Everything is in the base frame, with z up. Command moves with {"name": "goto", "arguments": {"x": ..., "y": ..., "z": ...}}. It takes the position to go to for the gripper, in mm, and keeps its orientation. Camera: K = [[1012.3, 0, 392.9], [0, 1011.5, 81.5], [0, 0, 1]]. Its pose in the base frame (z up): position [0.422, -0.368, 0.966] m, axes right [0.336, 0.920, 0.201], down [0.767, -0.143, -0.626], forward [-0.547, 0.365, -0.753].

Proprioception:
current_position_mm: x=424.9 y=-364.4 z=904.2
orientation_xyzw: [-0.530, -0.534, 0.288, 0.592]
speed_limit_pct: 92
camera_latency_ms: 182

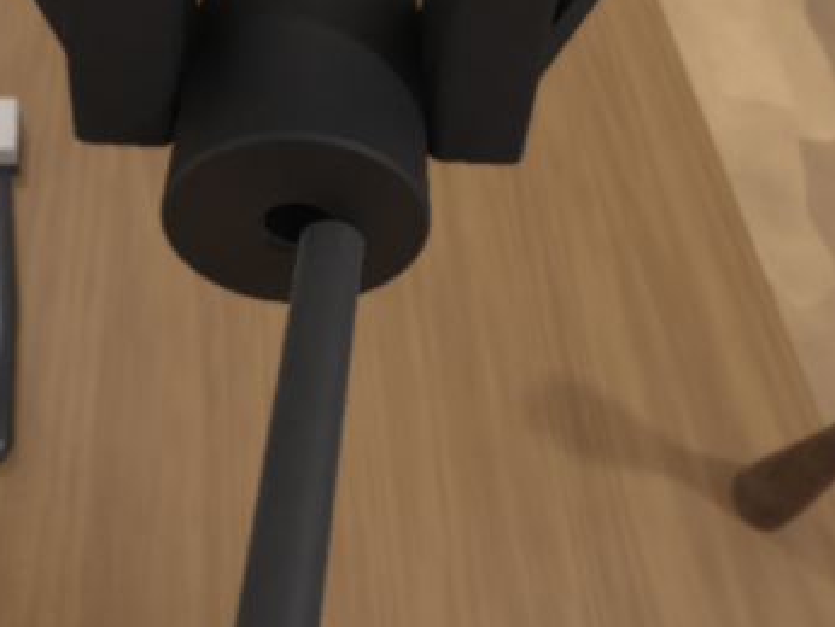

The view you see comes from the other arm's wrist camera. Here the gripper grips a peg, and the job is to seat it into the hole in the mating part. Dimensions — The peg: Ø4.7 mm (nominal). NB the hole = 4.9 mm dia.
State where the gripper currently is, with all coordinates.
x=424.9 y=-364.4 z=904.2
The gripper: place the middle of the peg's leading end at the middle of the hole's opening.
{"name": "goto", "arguments": {"x": 423.7, "y": -366.9, "z": 904.1}}
